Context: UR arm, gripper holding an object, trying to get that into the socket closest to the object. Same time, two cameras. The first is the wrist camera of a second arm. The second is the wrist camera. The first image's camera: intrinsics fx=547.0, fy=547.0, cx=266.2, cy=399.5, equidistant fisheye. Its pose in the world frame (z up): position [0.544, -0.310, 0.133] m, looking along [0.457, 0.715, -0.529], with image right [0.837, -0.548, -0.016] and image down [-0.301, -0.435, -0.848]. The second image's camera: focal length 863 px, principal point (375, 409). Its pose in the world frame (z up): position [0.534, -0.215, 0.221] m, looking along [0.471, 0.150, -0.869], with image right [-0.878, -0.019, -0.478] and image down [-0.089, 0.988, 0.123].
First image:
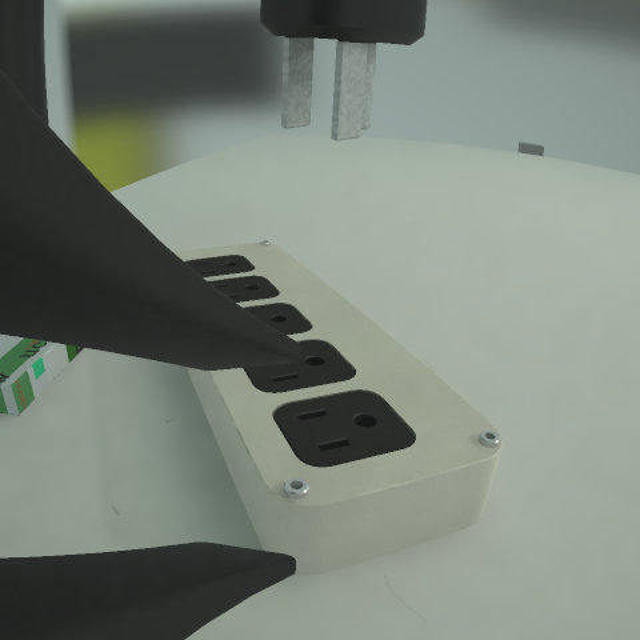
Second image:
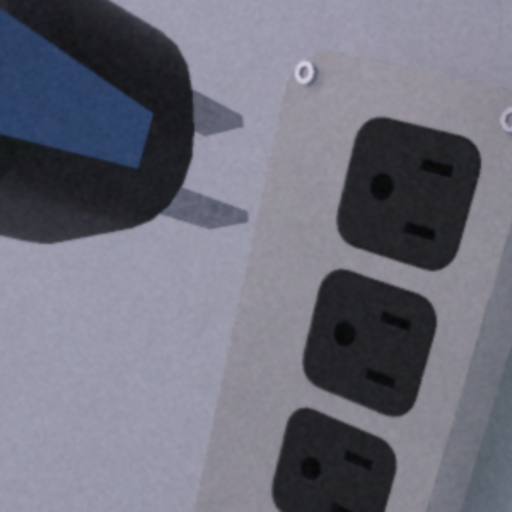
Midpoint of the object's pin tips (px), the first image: (338, 130)
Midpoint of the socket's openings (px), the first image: (343, 424)
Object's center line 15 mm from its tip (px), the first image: (343, 54)
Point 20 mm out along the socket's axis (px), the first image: (348, 347)
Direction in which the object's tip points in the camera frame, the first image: [-0.02, 0.77, 0.63]
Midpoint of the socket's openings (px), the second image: (405, 193)
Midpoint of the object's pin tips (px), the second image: (196, 180)
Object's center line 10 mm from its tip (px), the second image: (147, 161)
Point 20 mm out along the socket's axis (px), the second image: (356, 183)
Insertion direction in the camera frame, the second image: [0.48, -0.12, 0.87]
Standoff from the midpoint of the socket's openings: 65.2 mm
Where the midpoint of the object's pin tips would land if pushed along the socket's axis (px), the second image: (408, 215)
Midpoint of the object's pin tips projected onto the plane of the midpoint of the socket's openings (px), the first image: (328, 417)
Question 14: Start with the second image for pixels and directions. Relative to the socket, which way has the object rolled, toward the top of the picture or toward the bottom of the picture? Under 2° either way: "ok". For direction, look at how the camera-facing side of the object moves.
Up
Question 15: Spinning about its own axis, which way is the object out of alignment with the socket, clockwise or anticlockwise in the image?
It's out anticlockwise.
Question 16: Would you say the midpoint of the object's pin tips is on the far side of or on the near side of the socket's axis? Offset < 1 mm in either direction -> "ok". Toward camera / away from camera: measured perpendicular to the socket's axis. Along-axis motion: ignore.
Near side
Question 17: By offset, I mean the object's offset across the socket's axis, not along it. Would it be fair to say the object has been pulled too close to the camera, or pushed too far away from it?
pulled
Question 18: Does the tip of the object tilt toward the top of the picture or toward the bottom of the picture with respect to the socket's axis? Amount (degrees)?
8° down
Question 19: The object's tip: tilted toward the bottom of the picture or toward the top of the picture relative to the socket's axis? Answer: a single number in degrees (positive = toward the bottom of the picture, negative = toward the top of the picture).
8
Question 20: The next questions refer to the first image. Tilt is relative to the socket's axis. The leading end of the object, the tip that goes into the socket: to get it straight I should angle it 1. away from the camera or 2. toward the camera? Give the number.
2
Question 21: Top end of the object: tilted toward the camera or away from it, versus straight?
Toward
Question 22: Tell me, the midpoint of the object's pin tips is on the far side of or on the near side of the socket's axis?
Far side
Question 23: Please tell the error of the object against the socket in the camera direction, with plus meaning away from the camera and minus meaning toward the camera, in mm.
+2.6 mm
